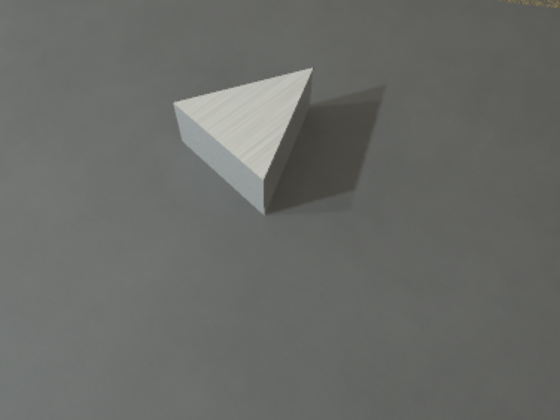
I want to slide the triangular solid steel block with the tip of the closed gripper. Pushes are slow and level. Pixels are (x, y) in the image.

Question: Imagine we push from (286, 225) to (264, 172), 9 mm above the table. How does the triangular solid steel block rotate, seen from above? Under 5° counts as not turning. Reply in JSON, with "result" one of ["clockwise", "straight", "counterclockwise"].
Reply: {"result": "clockwise"}
